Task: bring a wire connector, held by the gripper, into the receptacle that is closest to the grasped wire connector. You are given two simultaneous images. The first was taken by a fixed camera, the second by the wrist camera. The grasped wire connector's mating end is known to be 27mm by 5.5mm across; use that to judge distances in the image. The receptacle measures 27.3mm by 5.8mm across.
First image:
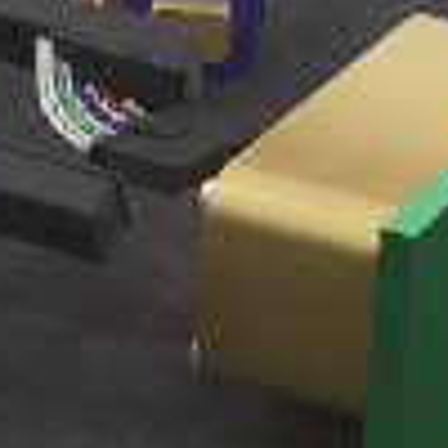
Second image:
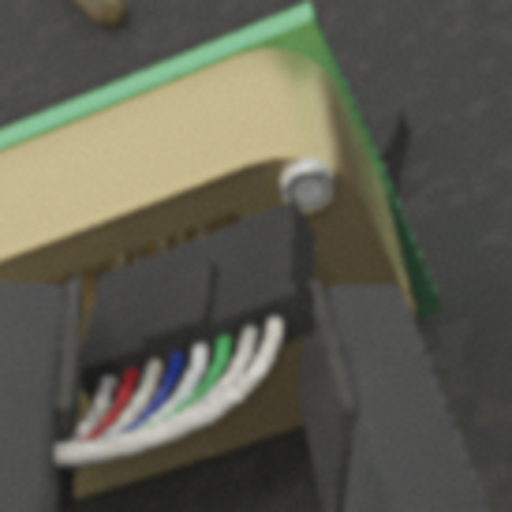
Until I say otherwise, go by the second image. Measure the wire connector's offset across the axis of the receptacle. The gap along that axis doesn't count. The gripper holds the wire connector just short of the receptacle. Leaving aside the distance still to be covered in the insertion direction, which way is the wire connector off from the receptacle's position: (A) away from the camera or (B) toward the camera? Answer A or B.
B

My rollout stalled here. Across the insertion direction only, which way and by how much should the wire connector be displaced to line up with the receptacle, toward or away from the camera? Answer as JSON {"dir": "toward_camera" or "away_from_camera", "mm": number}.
{"dir": "away_from_camera", "mm": 6.3}

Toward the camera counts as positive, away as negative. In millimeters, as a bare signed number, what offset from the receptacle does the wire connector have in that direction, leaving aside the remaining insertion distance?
6.3

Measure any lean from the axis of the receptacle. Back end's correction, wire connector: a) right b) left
a

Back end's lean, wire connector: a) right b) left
b

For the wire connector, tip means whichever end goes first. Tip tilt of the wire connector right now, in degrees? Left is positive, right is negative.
-5°

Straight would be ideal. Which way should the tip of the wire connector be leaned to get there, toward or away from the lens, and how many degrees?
Away from the lens, 5°

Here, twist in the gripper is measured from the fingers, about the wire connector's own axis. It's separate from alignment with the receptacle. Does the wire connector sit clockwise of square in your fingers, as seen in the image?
No

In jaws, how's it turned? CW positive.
-32°

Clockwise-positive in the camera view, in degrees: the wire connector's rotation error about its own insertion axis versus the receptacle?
-4°

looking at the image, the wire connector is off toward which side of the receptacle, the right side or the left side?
the right side

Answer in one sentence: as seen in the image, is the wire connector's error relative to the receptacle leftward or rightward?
Its error is rightward.
